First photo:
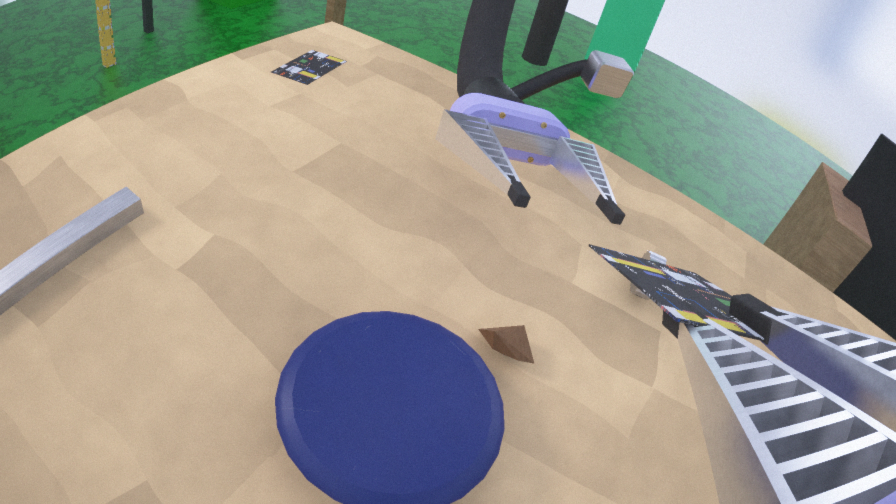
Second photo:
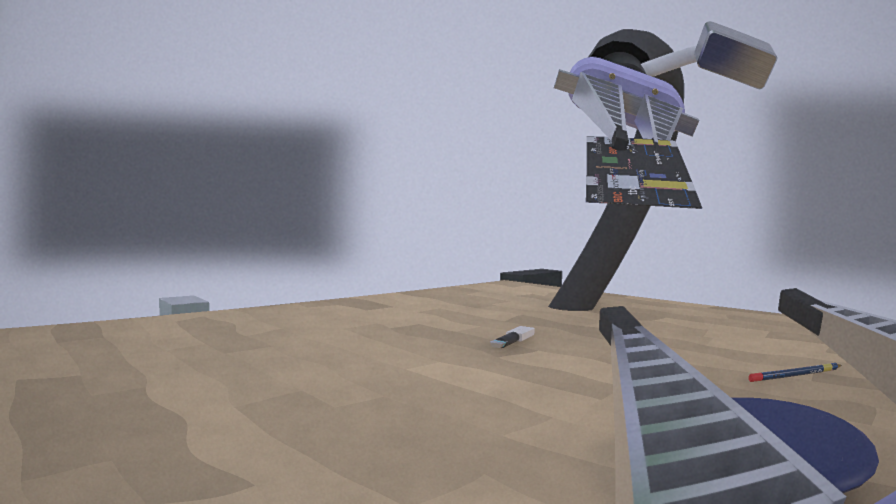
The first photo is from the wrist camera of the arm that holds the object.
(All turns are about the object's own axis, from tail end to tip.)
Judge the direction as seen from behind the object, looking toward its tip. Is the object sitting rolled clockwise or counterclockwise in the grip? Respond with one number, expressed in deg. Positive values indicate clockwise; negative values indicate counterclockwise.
17
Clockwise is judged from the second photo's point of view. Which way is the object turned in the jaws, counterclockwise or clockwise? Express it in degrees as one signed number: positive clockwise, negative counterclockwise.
-17
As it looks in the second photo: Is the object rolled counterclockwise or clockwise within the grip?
Counterclockwise
